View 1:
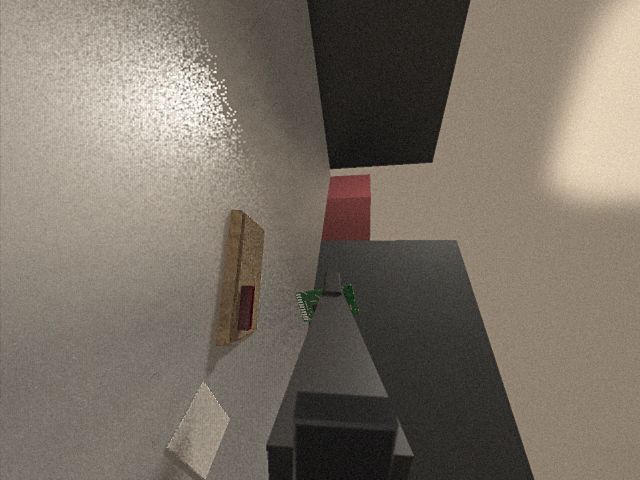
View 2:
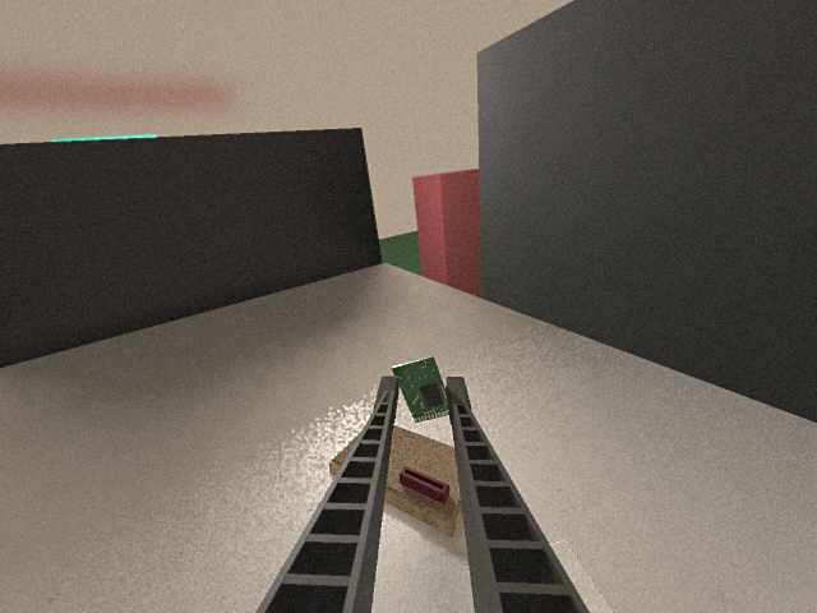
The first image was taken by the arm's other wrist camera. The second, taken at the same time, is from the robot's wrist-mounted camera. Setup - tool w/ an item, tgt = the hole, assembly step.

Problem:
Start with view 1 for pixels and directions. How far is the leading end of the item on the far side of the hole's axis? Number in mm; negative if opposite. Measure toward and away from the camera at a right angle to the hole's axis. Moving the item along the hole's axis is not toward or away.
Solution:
15.7
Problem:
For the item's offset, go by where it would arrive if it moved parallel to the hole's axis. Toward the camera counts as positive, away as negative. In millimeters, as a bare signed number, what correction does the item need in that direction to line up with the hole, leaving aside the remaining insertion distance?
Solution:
15.7
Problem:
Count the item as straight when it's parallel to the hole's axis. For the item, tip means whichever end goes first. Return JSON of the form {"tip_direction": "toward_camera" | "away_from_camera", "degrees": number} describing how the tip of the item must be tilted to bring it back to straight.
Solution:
{"tip_direction": "toward_camera", "degrees": 15}
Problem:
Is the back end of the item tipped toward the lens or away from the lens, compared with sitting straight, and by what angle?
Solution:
Toward the lens, 15°
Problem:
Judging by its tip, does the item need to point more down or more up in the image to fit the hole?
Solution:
up
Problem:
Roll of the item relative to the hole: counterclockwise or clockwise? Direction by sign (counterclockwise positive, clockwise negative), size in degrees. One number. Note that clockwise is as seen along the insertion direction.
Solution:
28
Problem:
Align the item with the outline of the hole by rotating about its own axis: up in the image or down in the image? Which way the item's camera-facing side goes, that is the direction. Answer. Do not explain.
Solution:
up
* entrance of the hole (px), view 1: [251, 307]
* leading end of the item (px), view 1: [299, 307]
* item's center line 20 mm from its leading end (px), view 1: [326, 303]
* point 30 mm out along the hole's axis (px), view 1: [296, 309]
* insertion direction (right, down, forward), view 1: [-1.00, -0.02, 0.06]
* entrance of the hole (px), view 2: [423, 478]
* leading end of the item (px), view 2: [434, 417]
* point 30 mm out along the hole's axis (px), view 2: [421, 434]
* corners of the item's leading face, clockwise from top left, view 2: [415, 421], [454, 412], [454, 414], [415, 423]
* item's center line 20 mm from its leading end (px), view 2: [424, 391]
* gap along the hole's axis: 29.7 mm
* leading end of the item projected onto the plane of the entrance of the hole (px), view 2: [435, 459]
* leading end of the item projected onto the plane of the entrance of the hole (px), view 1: [259, 306]
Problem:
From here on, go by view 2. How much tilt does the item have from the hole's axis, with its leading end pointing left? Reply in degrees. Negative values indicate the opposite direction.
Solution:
-16
